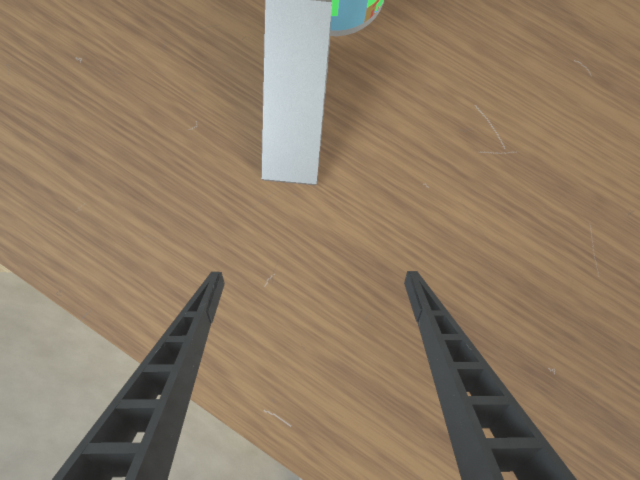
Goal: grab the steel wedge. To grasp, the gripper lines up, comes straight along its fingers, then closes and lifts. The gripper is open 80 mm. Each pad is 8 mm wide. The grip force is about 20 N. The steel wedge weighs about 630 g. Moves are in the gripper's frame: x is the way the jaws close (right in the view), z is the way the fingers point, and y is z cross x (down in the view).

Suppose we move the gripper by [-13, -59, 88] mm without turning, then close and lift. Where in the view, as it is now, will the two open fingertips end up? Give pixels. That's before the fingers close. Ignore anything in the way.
[217, 85] and [364, 86]

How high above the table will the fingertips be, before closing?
38 mm

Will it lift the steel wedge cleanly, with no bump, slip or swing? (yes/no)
no

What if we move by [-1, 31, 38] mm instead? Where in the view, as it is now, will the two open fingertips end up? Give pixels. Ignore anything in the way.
[245, 269] and [379, 269]

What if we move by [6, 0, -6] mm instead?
[235, 287] and [422, 286]

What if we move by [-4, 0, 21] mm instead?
[225, 247] and [388, 247]

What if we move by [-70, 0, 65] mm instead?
[130, 201] and [264, 201]

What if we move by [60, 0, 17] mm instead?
[355, 252] and [518, 252]

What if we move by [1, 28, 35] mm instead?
[247, 269] and [384, 269]

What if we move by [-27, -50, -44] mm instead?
[15, 257] and [371, 256]
